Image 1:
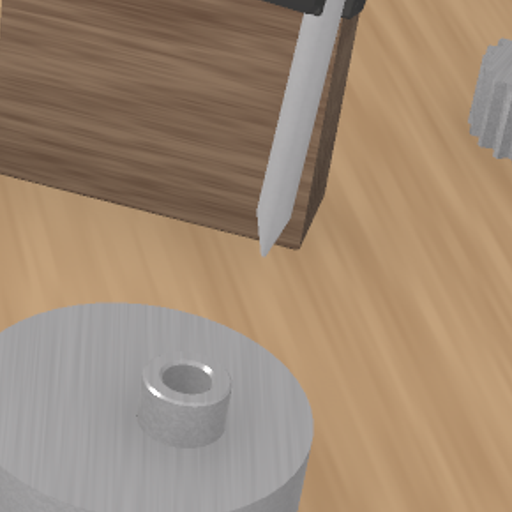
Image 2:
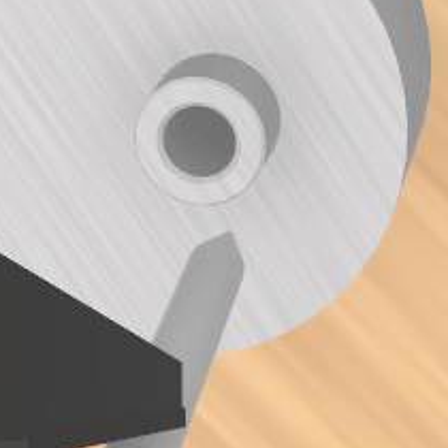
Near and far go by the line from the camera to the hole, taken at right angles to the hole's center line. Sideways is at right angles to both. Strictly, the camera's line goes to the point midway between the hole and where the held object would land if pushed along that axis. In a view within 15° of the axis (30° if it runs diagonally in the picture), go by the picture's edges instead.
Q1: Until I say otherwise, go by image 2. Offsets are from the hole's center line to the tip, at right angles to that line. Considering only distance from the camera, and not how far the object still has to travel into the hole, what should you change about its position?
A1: Move it farther from the camera
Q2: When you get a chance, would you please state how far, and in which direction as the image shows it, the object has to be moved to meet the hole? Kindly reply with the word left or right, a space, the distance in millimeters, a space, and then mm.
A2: left 7.1 mm
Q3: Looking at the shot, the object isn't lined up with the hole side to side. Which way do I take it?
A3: Left
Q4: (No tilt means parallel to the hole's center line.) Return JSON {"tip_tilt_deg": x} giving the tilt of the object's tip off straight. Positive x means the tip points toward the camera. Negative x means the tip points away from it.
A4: {"tip_tilt_deg": -1.9}
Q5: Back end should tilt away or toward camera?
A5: away
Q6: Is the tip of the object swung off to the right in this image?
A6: No.
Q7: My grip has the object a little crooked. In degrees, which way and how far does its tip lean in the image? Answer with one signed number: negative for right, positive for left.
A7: 2.7°
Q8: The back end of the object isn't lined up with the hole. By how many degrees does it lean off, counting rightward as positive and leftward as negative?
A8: +2.7°
